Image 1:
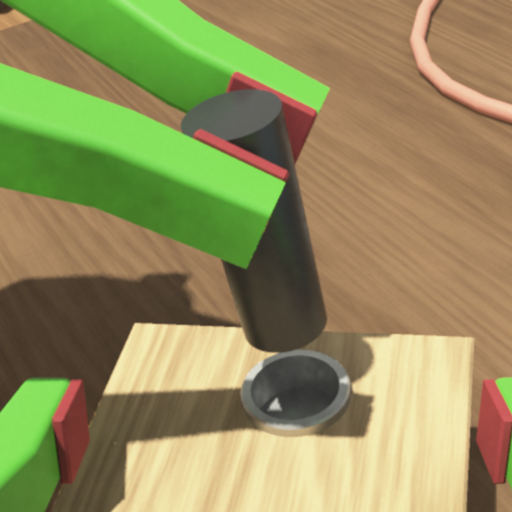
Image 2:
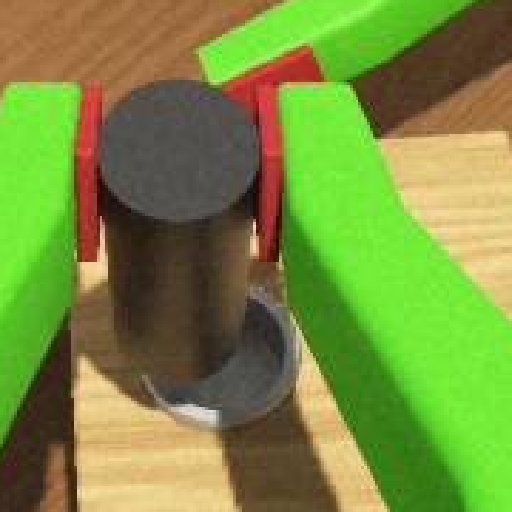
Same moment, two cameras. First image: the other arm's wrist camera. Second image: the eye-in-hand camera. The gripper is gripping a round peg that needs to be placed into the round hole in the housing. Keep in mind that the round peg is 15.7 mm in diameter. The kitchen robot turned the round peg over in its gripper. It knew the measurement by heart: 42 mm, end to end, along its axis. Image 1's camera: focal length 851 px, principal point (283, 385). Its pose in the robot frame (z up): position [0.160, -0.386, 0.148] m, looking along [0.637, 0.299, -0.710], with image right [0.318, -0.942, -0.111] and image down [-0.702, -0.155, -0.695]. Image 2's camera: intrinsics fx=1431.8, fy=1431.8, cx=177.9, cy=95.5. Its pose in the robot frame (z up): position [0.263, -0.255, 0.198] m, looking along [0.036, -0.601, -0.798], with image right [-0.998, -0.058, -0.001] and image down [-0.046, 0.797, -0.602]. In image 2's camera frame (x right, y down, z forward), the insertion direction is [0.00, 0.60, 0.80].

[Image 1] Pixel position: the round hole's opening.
(294, 386)

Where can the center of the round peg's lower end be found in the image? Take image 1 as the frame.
(285, 323)

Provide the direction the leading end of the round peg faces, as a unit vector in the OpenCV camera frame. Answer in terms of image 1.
[0.20, 0.70, 0.68]

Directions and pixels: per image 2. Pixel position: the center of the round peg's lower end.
(178, 321)

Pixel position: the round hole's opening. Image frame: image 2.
(219, 348)

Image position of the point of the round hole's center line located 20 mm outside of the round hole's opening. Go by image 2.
(223, 268)

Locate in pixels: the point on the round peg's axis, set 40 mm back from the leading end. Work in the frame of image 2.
(178, 158)

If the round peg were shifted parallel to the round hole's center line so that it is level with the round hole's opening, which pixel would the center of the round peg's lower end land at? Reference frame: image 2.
(178, 363)

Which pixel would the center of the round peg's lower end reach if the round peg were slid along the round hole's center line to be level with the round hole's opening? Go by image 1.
(291, 366)

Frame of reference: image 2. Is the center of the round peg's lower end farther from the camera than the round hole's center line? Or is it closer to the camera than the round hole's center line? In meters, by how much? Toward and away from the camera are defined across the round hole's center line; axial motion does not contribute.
Closer, 0.0022 m

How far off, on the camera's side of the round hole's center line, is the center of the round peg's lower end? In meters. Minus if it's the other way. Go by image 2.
0.0022

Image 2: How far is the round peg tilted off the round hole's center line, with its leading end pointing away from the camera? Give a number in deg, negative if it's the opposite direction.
5
